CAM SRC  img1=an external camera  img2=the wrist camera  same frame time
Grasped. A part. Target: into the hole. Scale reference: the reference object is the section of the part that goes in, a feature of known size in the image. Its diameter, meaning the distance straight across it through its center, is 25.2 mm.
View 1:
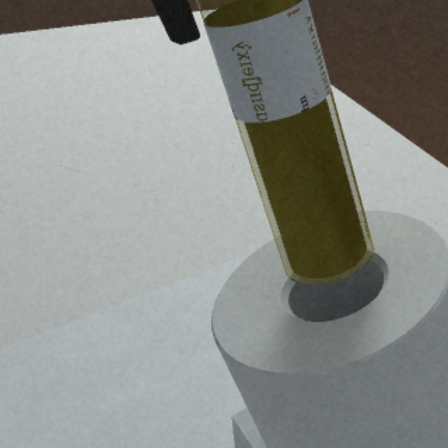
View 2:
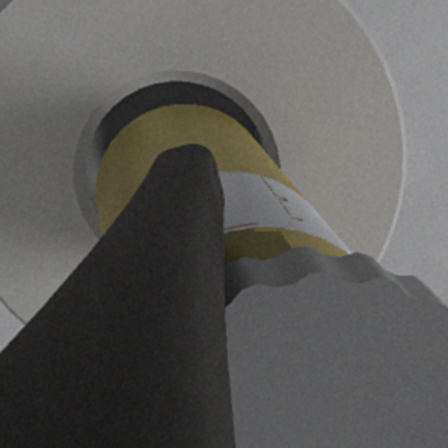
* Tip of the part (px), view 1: (330,261)
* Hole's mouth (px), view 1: (334,283)
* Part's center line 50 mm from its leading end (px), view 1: (279,92)
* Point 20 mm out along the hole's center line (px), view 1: (312,226)
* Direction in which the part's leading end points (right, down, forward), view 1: [0.24, 0.85, 0.46]
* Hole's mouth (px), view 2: (177,174)
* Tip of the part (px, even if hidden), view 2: (183,189)
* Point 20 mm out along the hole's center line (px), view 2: (175,201)
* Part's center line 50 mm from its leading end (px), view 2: (229,291)
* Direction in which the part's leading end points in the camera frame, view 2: [-0.18, -0.23, 0.96]
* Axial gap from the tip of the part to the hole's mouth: 0.0071 m
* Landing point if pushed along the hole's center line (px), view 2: (183,179)
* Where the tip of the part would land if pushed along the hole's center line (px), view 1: (337,281)
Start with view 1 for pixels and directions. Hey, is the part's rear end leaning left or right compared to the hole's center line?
Right
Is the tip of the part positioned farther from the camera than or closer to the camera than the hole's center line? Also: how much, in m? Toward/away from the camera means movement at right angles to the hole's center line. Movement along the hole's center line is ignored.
Farther, 0.0006 m
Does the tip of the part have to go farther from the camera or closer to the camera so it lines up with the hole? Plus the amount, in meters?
Closer, 0.0006 m
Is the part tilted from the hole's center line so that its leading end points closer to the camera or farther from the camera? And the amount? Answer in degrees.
Closer, 5.4 degrees
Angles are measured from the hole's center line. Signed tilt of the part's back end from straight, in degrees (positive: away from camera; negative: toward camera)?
+5.4°
